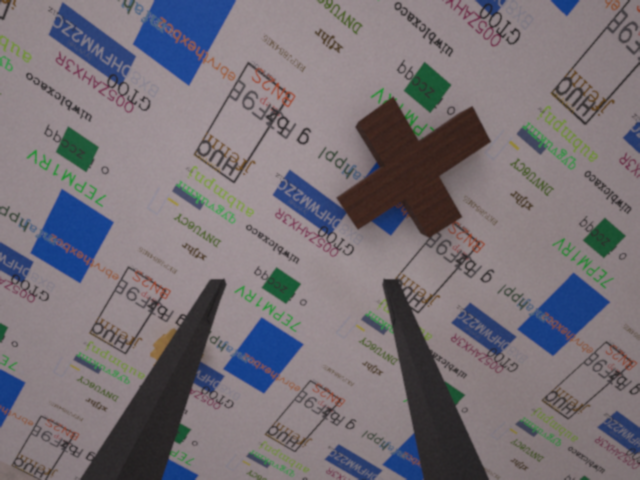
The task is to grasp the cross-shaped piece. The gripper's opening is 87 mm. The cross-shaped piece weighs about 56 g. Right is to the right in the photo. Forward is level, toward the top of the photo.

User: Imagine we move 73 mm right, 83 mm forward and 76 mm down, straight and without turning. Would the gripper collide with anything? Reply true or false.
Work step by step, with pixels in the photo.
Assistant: Path of the gripper's tip: (304, 281) to (403, 144)
Height above the table: 77 mm to 0 mm
After 103 mm, a finger hits the cross-shaped piece at (445, 171).
Answer: true

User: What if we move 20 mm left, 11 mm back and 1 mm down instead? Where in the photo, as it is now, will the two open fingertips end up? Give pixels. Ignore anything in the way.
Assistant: (193, 298) and (346, 298)

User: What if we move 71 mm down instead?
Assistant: (257, 249) and (362, 249)
